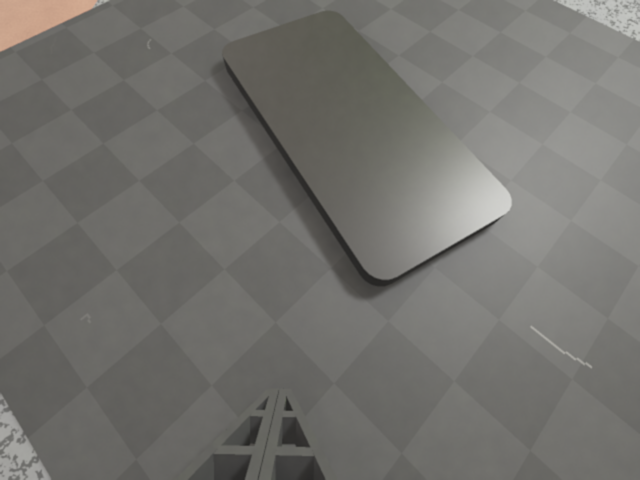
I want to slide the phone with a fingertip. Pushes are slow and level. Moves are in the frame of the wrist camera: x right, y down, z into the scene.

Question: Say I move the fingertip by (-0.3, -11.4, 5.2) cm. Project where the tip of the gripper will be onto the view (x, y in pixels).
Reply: (287, 95)

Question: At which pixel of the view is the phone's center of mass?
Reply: (349, 123)

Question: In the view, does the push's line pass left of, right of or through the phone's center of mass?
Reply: Left of it

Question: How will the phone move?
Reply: It slides, and turns clockwise by about 15° (seen from above).

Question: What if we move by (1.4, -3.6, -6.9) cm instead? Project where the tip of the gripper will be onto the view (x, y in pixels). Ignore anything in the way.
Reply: (338, 364)

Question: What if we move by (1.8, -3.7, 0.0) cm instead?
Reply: (338, 273)
